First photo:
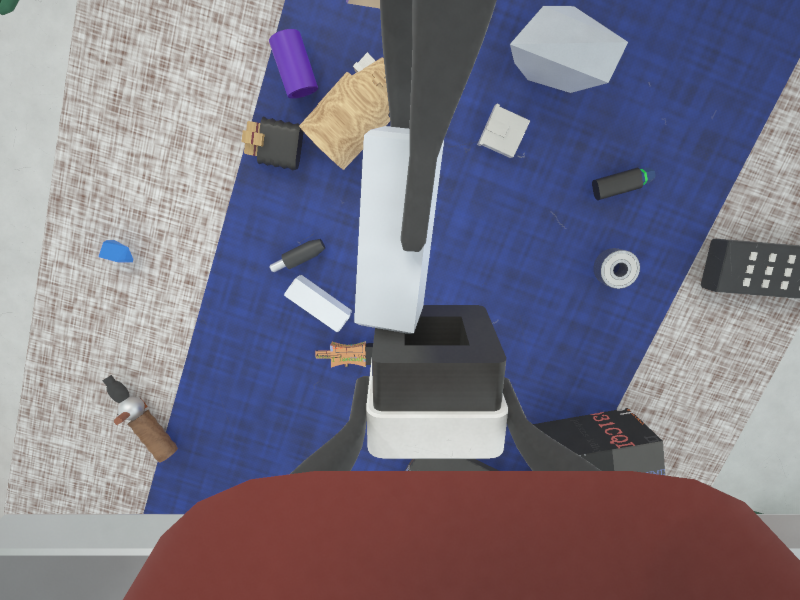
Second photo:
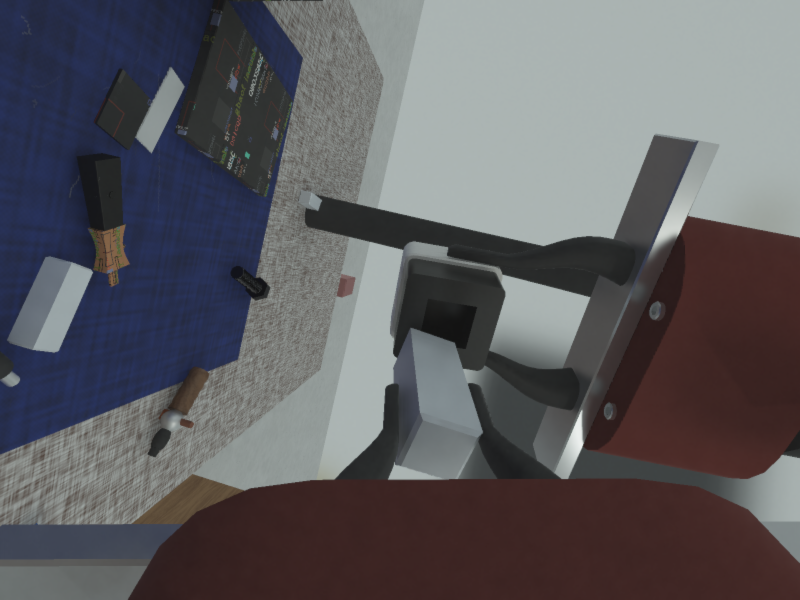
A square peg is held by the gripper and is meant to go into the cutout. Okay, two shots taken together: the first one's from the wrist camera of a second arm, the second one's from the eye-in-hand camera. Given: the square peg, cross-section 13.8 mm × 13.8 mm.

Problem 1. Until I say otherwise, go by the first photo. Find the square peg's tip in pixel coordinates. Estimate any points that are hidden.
[390, 317]
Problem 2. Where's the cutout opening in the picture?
[434, 330]
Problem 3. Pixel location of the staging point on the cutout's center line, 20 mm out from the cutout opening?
[437, 247]
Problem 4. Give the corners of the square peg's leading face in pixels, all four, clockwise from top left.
[372, 303], [418, 311], [409, 334], [359, 324]
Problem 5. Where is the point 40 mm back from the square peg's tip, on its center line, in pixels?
[405, 144]
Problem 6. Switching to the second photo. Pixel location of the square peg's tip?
[423, 353]
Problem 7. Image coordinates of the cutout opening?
[447, 324]
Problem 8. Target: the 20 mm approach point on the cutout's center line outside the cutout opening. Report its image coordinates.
[453, 363]
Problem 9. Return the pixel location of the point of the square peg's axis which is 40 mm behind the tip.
[437, 443]
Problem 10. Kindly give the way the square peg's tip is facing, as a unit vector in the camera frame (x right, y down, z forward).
[-0.02, -0.34, 0.94]
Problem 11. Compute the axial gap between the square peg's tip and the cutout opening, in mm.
0.8 mm
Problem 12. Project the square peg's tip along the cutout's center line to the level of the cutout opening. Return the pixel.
[423, 352]
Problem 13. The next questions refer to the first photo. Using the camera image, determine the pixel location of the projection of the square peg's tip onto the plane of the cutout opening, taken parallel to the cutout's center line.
[390, 320]
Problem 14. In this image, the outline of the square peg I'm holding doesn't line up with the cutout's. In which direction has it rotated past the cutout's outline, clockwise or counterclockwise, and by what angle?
Clockwise, 11°.
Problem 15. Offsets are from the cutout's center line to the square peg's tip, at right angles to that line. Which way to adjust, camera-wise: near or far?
Near.
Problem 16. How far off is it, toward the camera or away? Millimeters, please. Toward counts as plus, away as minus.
-4.6 mm
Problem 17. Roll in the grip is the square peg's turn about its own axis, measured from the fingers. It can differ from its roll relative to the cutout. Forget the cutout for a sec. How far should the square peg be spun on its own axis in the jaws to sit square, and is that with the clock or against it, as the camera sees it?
21 degrees against the clock
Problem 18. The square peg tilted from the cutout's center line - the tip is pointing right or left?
Left
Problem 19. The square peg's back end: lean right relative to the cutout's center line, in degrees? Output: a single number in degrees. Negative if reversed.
5
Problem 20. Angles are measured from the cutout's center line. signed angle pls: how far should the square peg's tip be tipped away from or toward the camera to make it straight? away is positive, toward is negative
-2°
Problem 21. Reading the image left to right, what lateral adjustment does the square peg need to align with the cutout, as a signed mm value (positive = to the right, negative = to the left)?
+10.6 mm
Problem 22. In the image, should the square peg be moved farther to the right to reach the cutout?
Yes
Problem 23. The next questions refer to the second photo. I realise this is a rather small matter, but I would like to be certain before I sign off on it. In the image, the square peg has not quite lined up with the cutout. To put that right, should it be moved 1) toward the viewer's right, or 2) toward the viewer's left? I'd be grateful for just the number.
1
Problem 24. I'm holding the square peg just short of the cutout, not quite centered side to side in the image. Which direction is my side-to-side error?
Leftward.
